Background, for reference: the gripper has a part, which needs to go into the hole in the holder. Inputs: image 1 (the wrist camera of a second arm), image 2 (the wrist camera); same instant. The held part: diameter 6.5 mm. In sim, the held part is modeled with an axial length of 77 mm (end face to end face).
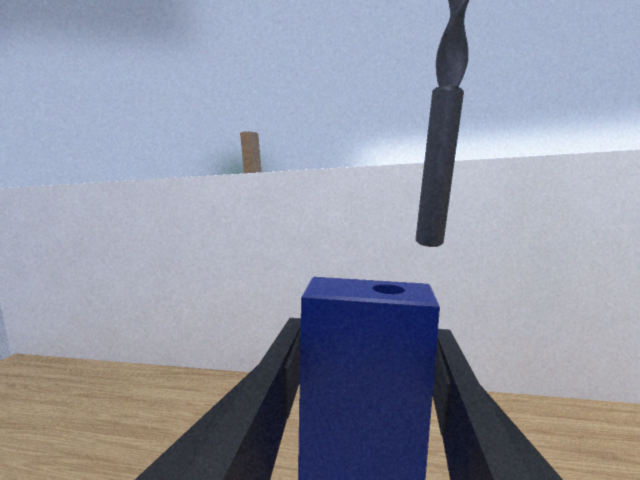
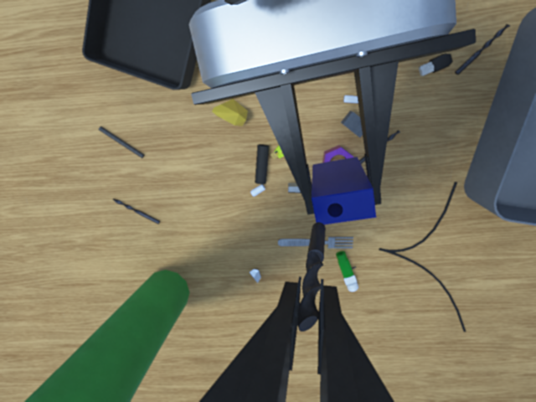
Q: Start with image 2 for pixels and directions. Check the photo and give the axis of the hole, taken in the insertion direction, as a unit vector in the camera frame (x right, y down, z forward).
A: [0.13, -0.34, 0.93]

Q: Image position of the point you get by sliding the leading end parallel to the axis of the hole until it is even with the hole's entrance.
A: (318, 219)

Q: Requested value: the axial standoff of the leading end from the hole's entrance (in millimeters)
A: 10.5 mm

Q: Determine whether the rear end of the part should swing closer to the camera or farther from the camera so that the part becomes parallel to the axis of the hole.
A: farther

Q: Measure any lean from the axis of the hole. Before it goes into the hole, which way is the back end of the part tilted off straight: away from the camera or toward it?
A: The back end is tilted 5° toward the camera.

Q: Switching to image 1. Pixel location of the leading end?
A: (429, 243)

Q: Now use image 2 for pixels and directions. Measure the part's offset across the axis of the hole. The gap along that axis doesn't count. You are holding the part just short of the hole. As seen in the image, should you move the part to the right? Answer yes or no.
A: Yes

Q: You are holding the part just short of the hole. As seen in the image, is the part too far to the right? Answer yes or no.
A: No

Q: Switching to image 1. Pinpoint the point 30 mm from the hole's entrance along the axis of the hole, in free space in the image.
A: (396, 158)

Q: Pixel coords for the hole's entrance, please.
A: (388, 289)

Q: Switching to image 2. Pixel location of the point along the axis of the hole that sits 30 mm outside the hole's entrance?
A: (339, 236)

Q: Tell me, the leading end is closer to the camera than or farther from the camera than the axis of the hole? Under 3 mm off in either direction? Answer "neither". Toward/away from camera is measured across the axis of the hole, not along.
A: farther

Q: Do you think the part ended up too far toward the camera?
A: No

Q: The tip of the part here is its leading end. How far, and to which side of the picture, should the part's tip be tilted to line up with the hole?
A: 2° to the left

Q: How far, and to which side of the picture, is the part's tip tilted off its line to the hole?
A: 2° to the right

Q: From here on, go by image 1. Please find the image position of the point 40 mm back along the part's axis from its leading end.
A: (452, 59)

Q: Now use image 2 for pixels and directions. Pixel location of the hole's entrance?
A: (335, 210)

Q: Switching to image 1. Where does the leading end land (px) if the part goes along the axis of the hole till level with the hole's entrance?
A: (425, 286)

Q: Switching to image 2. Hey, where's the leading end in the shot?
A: (318, 228)

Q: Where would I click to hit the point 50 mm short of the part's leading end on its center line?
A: (313, 277)

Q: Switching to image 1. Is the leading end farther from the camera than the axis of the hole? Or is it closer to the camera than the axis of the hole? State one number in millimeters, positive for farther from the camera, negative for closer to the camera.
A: 4.5

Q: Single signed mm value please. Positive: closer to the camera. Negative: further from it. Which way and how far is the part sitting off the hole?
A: -4.5

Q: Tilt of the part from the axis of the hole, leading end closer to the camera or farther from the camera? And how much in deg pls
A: farther, 5 degrees

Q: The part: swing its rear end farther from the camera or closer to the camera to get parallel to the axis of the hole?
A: farther
